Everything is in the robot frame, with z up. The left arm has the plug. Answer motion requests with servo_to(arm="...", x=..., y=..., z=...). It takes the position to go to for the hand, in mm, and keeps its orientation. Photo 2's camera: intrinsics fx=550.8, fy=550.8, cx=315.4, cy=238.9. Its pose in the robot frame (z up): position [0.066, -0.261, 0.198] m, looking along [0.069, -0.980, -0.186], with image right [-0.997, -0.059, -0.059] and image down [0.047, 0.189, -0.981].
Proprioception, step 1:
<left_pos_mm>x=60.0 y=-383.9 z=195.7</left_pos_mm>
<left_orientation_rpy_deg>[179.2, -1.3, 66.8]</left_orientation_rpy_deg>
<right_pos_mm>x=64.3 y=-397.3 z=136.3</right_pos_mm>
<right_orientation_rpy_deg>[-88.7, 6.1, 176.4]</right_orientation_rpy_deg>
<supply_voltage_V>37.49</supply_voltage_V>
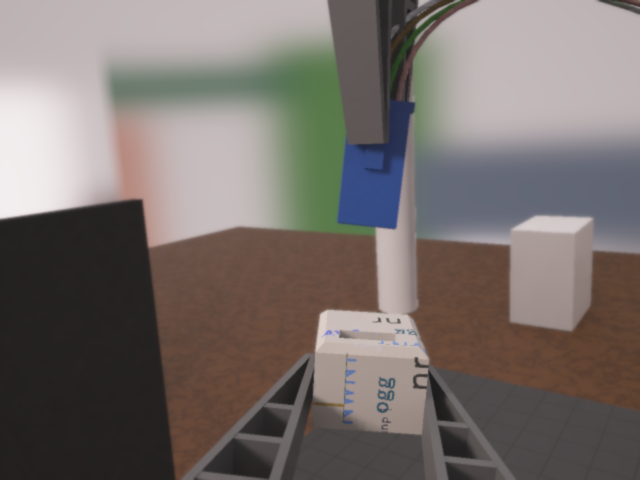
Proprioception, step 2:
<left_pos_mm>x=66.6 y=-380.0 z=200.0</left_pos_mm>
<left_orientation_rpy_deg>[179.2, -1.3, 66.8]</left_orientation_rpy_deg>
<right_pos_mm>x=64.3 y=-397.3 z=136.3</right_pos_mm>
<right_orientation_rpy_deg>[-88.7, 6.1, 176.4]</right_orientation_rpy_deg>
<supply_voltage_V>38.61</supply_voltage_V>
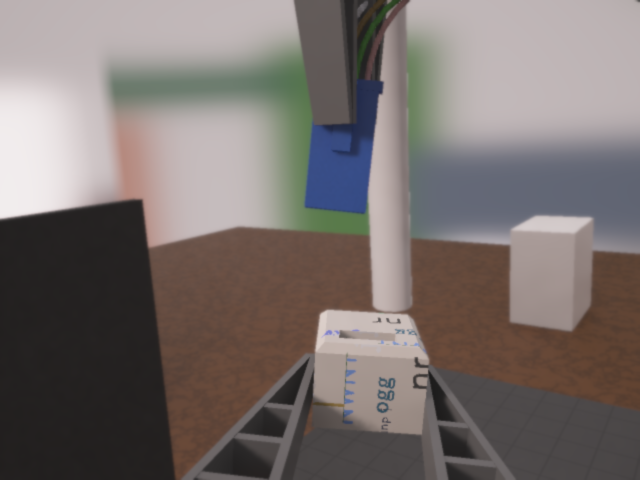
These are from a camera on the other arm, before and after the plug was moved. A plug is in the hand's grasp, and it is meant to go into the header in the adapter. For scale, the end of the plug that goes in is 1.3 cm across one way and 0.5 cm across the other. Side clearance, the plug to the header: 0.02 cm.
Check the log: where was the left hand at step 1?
x=60.0 y=-383.9 z=195.7
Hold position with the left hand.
servo_to(arm="left", x=66.6, y=-380.0, z=200.0)
